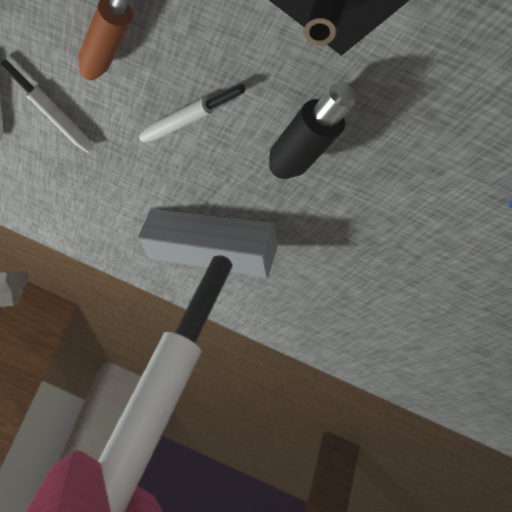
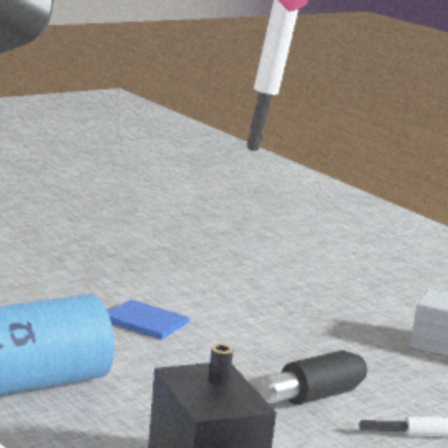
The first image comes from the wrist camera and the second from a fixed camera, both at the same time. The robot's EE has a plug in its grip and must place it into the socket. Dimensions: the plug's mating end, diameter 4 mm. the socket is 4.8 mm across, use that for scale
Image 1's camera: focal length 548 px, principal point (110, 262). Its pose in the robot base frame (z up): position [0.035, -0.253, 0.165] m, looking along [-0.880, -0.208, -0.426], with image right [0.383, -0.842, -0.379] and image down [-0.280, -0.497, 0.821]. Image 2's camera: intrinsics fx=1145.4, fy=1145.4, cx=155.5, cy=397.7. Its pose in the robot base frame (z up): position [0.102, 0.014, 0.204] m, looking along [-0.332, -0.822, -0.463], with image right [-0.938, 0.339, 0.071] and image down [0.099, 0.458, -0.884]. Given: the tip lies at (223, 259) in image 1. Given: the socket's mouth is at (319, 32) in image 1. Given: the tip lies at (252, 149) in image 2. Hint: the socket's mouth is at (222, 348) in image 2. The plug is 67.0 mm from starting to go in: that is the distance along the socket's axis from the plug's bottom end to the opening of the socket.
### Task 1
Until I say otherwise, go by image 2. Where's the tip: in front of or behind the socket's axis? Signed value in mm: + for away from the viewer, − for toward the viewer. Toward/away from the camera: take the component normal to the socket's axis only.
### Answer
-2.1
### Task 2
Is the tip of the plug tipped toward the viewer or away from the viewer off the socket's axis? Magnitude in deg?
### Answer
1° away
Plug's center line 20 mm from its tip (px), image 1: (177, 353)
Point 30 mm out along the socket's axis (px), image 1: (289, 122)
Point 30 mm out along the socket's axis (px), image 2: (231, 262)
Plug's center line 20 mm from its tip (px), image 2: (267, 83)
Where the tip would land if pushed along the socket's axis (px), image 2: (229, 351)
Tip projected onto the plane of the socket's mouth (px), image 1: (306, 28)
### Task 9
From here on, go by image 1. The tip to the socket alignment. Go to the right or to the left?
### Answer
Right
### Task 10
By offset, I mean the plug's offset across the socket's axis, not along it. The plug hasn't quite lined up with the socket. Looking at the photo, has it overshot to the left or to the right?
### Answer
It has overshot to the left.
